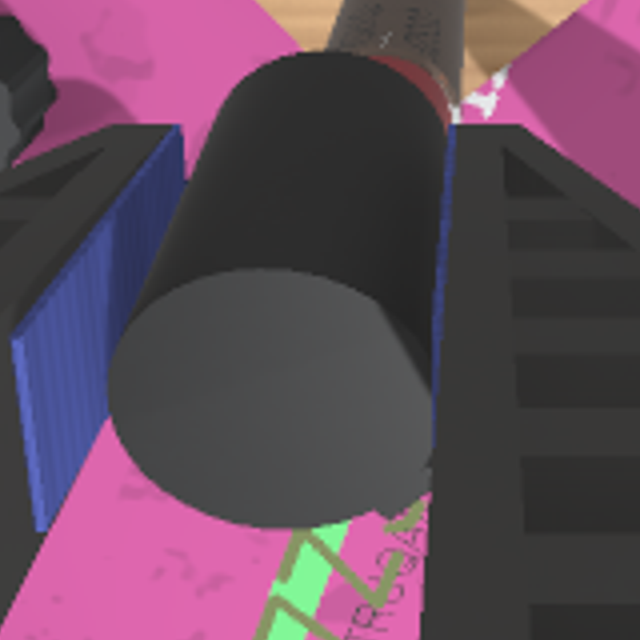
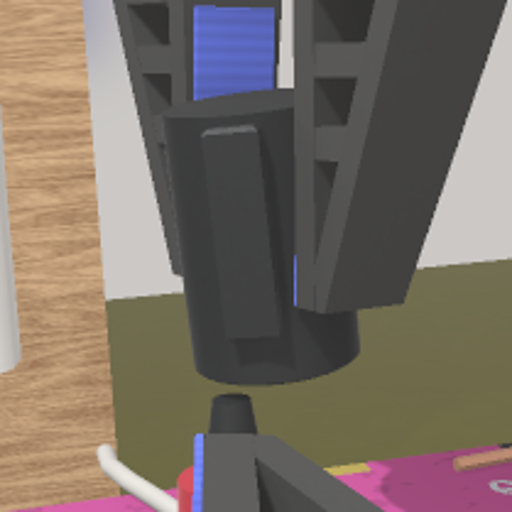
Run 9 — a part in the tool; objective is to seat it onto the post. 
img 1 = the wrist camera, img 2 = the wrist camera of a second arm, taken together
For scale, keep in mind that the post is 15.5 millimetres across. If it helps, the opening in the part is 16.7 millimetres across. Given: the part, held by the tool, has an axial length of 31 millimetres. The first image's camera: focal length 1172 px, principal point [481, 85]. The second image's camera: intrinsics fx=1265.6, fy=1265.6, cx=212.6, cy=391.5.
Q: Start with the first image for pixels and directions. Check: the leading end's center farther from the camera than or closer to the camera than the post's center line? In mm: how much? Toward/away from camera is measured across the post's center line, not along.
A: Closer, 7.6 mm
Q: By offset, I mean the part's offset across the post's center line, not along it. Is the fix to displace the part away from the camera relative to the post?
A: Yes
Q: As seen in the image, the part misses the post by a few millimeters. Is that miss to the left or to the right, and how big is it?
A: To the left, 4.0 mm
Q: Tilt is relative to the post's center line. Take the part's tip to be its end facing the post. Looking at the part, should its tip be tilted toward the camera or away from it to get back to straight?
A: away
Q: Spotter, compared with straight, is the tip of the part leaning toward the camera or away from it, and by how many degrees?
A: Toward the camera, 4.8°
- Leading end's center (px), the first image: [330, 158]
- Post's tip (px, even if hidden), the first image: [361, 228]
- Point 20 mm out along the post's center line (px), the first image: [336, 354]
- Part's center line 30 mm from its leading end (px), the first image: [278, 394]
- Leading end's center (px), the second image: [277, 357]
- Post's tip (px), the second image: [231, 399]
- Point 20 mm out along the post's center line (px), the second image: [223, 232]
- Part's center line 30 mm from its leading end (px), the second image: [250, 112]
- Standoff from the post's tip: 3.1 mm
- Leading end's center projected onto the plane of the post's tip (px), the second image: [278, 381]
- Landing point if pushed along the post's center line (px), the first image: [335, 143]
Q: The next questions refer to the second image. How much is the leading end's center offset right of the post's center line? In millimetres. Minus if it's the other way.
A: +5.8
